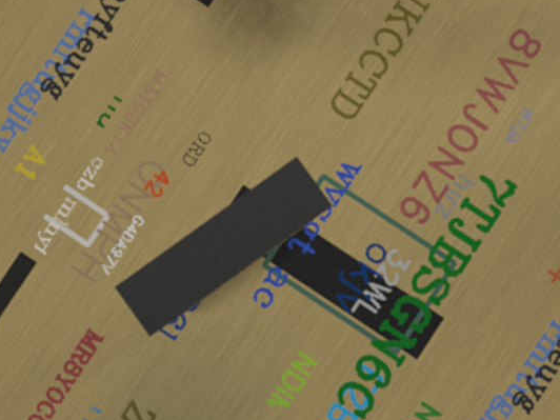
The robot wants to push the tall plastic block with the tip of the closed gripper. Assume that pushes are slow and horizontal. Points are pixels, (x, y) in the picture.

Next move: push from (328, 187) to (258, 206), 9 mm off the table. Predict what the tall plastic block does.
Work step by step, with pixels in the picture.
In the picture, it goes mostly left.
The center of mass is at (229, 251). Projected to the push's height, it's at (232, 254).
The push's line passes above the center of mass.
Pushing left, above the center of mass, turns it counterclockwise.
Answer: It slides, and turns counterclockwise by about 15° (seen from above).
